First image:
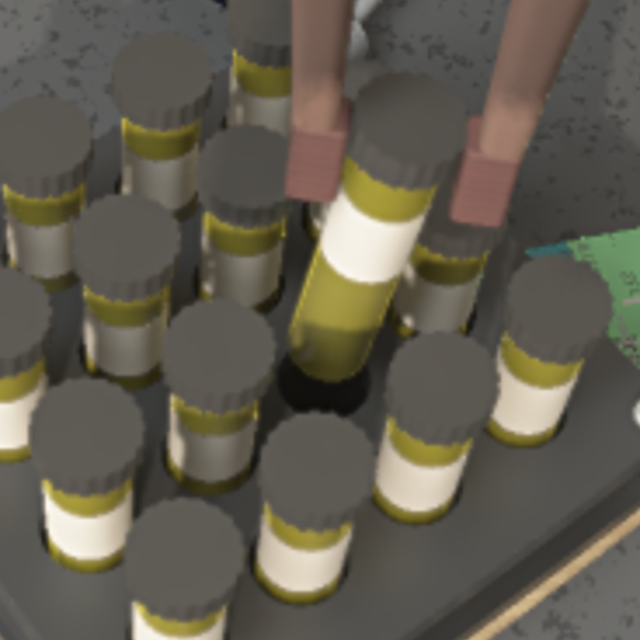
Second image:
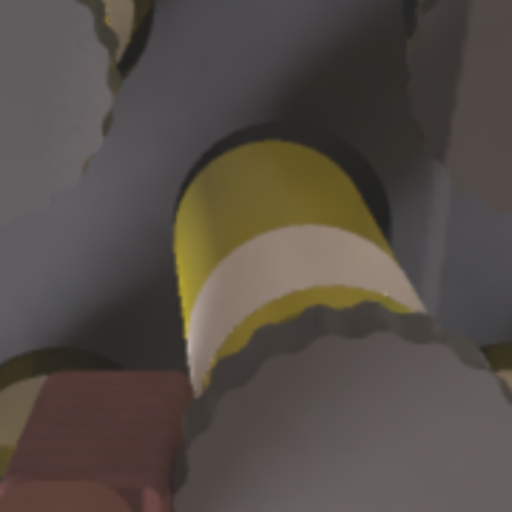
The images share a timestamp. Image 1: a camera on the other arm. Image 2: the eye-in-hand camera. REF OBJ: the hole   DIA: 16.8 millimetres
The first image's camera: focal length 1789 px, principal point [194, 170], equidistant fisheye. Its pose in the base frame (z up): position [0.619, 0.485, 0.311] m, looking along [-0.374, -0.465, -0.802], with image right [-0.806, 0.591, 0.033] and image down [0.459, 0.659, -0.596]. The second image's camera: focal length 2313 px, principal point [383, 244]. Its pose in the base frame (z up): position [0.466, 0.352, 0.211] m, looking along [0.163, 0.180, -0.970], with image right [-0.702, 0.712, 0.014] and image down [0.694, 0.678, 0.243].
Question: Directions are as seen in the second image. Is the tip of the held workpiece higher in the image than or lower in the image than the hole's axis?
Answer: higher

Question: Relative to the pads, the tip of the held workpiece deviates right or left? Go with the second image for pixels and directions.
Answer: left

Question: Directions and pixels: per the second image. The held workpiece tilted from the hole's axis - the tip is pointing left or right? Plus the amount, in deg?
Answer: left, 6 degrees

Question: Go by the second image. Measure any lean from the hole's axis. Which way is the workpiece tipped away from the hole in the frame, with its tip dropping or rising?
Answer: dropping

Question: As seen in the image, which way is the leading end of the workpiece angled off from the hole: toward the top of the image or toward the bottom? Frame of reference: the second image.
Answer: bottom
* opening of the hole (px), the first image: [323, 379]
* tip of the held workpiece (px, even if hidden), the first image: [325, 348]
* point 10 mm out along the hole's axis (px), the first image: [329, 350]
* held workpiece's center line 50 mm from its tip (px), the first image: [391, 174]
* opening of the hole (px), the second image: [282, 228]
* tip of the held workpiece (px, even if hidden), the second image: [270, 234]
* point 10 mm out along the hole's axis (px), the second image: [278, 261]
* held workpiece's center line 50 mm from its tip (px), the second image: [336, 430]
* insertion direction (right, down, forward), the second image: [-0.01, -0.24, 0.97]
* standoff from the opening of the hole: 7.9 mm
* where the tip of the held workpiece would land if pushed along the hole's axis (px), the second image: [274, 209]
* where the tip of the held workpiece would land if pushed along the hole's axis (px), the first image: [321, 371]

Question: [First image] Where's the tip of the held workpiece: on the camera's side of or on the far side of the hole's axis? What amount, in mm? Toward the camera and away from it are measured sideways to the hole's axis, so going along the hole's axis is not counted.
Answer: far side, 1.5 mm

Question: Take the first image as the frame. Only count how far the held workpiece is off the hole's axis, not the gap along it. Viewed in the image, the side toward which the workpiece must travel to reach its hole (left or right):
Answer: Right

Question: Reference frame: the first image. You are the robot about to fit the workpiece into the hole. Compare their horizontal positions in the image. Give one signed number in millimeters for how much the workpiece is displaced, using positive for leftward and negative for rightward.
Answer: +0.7 mm
